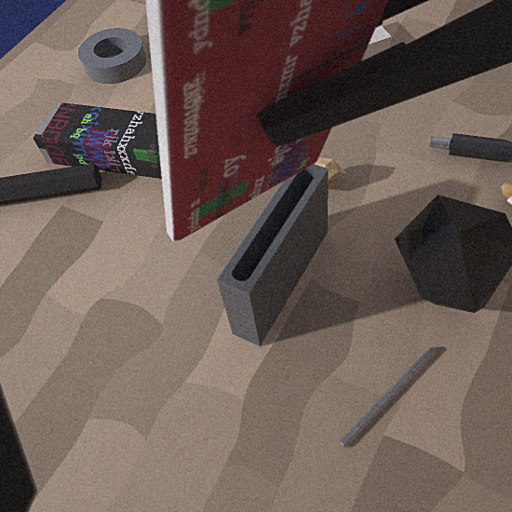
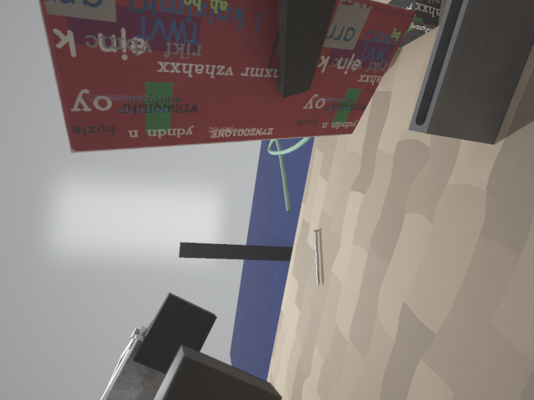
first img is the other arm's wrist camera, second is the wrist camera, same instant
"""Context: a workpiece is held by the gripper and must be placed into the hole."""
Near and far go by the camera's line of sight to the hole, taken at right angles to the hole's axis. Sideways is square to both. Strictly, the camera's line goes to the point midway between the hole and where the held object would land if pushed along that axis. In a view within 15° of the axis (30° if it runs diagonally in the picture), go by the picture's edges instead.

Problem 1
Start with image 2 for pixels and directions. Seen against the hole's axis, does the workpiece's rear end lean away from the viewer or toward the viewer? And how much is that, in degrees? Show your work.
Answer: If it were straight, the workpiece would be seen about 60° from end-on
It's seen about 41° from end-on
Its rear end leans 60 - 41 = 19° toward the viewer, so its leading end points away from the viewer
Answer: toward, 19°
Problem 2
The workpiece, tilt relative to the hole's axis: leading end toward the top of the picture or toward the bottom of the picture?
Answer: up
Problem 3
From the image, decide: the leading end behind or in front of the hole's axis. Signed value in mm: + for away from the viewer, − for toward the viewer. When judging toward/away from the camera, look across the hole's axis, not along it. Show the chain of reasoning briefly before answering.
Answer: Image 2: leading end at (377, 79), hole at (438, 61)
Image 1: leading end at (245, 194), hole at (275, 220)
Let g be the gap along the axis, d the offset away from image 2's camera, and s the offset downward in image 2
s ≈ 13.2 mm
In image 2 it looks 21.6 mm out along the axis: 0.79 g + 0.62 d - 0.03 s = 21.6
In image 1 it looks -9.1 mm across the axis (right is positive): -0.74 d - 0.67 s = -9.1
Solving: g = 27.6 mm, d = 0.3 mm
Answer: 0.3
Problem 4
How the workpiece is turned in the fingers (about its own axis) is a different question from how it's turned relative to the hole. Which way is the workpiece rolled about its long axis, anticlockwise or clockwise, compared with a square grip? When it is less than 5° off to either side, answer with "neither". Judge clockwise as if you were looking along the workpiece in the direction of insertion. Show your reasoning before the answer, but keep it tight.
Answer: Across its leading end, its midline runs from (350, 130) to (412, 13)
Square in the fingers, that would run from (343, 122) to (423, 21)
So it's rolled about 14° anticlockwise
Answer: anticlockwise
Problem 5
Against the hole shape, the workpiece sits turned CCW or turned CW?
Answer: CW
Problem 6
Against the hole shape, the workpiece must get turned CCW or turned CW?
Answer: CCW
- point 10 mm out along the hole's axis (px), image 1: (274, 204)
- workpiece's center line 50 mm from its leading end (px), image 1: (265, 107)
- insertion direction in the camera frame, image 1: [0.07, 0.54, 0.84]
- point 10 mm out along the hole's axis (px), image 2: (421, 57)
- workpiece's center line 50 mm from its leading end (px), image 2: (290, 74)
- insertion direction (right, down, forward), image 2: [0.96, 0.08, 0.26]
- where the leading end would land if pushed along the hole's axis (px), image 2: (426, 89)
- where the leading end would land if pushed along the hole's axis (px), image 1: (253, 243)
